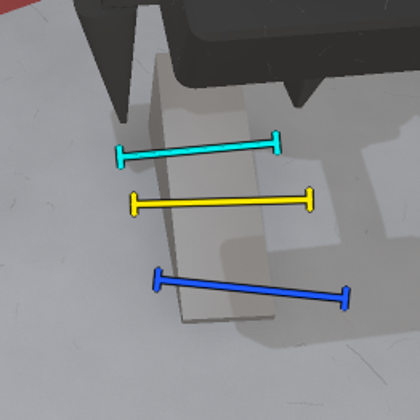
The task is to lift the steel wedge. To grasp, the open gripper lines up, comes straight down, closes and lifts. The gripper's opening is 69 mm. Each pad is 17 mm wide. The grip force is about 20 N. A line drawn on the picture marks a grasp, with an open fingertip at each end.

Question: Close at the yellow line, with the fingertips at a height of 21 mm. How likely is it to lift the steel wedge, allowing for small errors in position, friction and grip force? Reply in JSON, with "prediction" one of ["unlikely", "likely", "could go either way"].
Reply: {"prediction": "unlikely"}
